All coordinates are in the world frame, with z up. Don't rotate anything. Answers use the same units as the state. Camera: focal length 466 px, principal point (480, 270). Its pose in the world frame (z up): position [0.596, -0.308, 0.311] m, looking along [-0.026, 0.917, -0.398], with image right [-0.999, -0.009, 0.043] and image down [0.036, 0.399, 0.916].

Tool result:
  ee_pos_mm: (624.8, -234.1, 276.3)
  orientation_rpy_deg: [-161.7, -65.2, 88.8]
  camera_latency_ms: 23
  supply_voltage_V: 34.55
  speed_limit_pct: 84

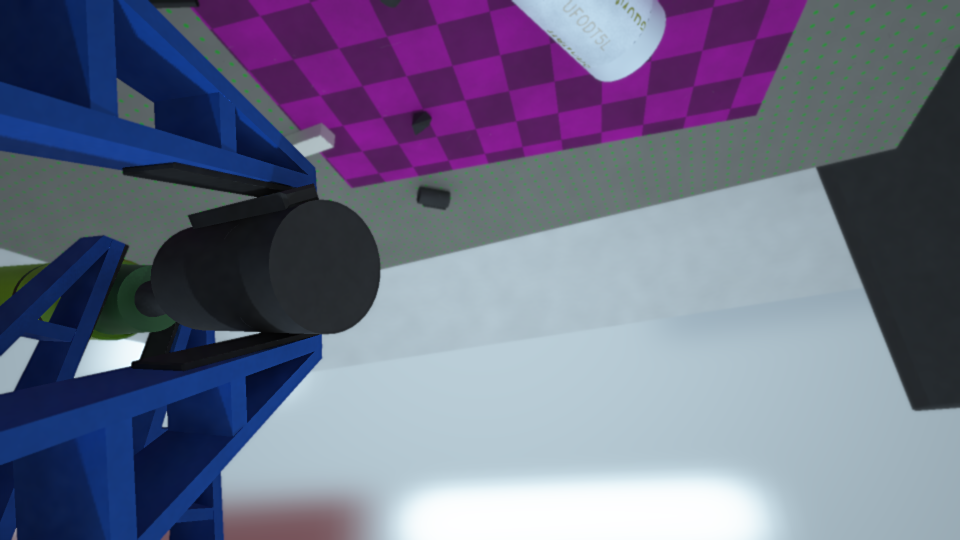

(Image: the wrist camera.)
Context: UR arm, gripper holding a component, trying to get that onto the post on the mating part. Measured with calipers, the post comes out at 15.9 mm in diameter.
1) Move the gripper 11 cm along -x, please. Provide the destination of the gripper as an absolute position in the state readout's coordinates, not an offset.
(514.8, -234.1, 276.3)
